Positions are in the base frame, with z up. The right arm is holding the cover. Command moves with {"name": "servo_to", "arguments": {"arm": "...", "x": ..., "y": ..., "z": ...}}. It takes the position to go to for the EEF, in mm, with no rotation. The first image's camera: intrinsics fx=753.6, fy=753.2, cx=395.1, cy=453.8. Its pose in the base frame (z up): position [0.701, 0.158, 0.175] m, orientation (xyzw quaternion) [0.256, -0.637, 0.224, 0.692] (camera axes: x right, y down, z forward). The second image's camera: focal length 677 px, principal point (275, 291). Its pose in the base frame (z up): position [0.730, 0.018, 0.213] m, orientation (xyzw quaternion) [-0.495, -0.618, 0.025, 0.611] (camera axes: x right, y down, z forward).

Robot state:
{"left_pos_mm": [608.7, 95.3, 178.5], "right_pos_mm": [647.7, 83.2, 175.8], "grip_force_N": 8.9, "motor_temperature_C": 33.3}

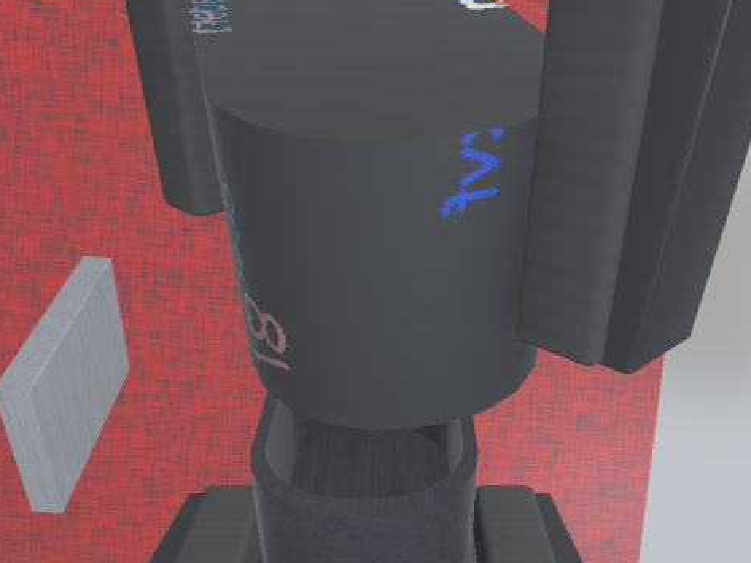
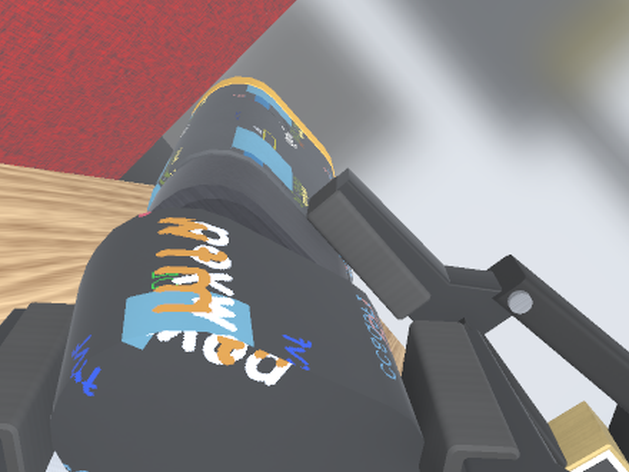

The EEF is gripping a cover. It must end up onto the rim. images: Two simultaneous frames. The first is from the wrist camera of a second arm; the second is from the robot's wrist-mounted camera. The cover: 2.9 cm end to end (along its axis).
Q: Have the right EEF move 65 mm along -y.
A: {"name": "servo_to", "arguments": {"arm": "right", "x": 647.7, "y": 18.2, "z": 175.8}}
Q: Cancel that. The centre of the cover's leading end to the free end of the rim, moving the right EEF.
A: {"name": "servo_to", "arguments": {"arm": "right", "x": 634.0, "y": 90.0, "z": 176.1}}
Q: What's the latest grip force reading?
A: 8.9 N
